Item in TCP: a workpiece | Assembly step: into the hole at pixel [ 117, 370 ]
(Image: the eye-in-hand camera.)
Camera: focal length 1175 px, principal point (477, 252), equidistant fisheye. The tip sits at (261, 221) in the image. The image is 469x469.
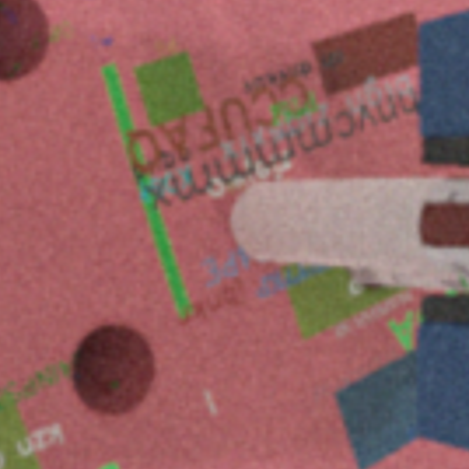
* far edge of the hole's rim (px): (159, 373)
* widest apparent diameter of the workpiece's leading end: 71 px
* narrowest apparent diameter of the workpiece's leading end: 59 px
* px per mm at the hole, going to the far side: 8.7
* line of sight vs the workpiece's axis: 33°
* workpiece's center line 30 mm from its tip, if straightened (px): (435, 221)
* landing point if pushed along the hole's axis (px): (260, 221)

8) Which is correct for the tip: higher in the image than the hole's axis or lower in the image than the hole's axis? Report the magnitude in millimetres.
higher, 17.5 mm

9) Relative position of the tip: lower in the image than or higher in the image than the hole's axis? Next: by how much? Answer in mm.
higher, 17.5 mm

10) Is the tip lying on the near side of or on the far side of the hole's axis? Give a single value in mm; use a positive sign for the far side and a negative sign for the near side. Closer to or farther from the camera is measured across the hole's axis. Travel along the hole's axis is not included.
15.2

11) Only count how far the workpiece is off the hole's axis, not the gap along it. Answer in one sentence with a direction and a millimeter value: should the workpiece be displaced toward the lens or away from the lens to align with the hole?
It should be displaced 15.2 mm toward the lens.

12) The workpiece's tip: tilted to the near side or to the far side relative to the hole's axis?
near side

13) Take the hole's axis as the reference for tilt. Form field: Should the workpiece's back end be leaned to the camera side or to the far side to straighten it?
The back end should be leaned 2° to the camera side.
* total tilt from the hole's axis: 2°
